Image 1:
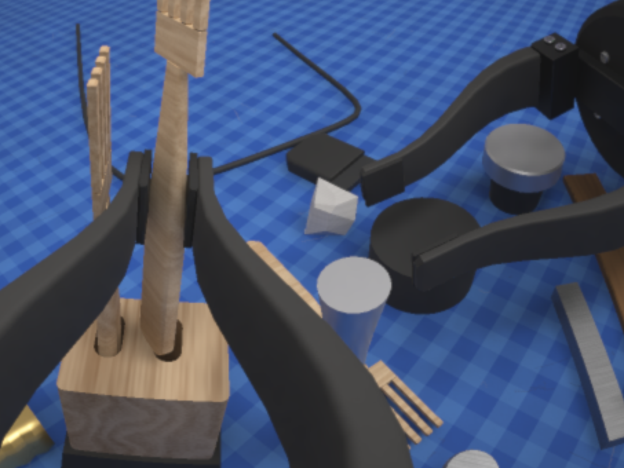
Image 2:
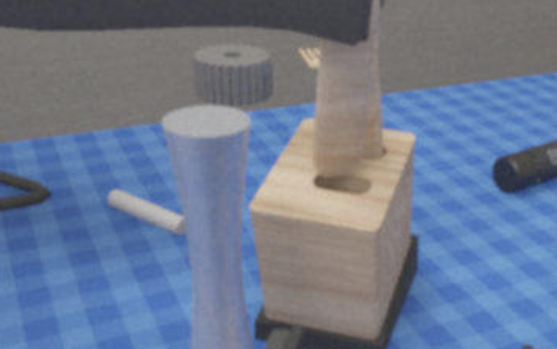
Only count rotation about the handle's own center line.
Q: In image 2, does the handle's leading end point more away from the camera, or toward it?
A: away
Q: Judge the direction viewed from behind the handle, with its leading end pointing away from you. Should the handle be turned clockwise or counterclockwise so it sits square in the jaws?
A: clockwise
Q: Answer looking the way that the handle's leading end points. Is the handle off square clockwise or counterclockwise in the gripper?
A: counterclockwise
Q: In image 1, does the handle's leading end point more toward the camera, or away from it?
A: away
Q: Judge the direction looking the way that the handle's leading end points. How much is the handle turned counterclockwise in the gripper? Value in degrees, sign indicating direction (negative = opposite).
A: 32
